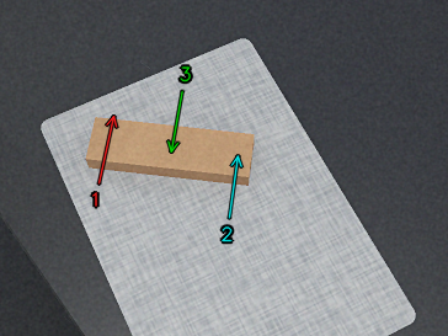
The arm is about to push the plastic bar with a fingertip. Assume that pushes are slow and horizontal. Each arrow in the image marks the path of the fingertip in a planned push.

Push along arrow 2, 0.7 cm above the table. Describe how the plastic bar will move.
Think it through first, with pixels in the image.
The push goes from (229, 218) to (237, 156).
In the image, it goes mostly up.
The center of mass is at (171, 151).
The push's line passes right of the center of mass.
Pushing up, right of the center of mass, turns it counterclockwise.
Answer: It slides, and turns counterclockwise by about 25° (seen from above).
